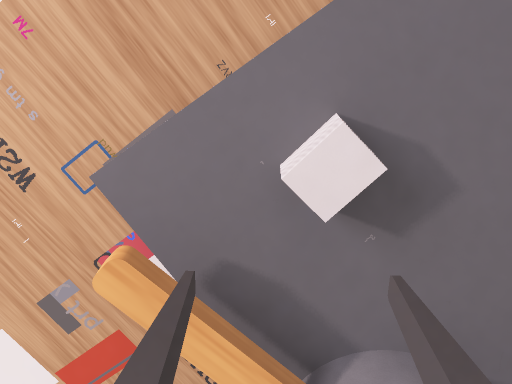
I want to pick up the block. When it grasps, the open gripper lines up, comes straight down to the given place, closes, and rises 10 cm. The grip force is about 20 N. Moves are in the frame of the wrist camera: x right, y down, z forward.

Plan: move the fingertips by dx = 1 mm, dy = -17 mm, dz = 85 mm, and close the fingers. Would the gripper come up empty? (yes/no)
yes

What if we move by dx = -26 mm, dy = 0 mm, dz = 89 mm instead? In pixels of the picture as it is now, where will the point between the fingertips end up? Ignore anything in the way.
(228, 250)

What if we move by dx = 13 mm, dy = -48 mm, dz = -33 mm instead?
(350, 124)

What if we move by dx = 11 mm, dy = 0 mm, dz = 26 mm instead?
(315, 270)

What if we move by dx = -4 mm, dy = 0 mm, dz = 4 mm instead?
(279, 280)
